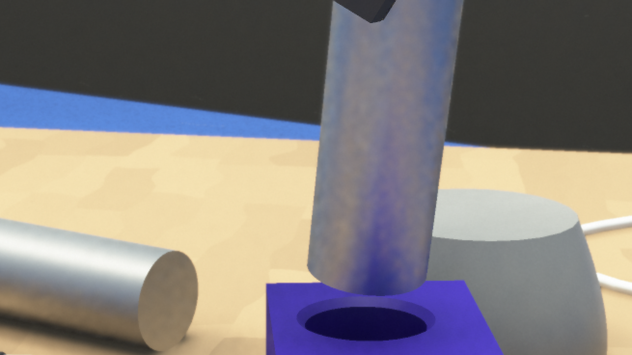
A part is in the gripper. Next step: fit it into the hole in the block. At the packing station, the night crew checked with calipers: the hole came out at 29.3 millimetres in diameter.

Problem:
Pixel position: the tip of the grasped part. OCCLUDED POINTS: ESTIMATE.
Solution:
[366, 269]
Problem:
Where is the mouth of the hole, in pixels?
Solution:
[366, 317]
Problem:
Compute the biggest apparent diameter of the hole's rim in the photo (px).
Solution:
122 px
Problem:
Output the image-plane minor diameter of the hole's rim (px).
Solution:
39 px
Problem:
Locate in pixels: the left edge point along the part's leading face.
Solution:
[307, 263]
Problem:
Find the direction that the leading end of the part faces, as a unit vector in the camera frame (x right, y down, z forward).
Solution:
[-0.12, 0.91, 0.41]
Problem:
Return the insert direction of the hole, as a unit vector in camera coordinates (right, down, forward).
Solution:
[-0.03, 0.96, 0.29]
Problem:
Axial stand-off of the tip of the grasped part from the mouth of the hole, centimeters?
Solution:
1.22 cm
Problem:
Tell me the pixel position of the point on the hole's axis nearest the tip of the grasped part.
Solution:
[367, 269]
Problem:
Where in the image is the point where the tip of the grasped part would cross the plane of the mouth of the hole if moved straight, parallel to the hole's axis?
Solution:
[366, 318]
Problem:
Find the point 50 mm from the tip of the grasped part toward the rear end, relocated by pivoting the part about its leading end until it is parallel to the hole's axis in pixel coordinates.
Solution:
[371, 59]
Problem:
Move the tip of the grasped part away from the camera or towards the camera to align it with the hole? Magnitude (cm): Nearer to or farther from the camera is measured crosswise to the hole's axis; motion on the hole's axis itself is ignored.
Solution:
Away, 0.02 cm
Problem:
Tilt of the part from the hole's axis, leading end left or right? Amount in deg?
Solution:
Left, 5.0°
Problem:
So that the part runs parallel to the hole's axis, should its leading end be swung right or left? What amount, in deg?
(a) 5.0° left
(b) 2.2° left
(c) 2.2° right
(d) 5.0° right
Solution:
d
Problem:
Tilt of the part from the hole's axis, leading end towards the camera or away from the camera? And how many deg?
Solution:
Away, 7.7°
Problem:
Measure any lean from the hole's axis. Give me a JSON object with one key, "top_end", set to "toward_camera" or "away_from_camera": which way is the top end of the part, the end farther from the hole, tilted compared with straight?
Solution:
{"top_end": "toward_camera"}
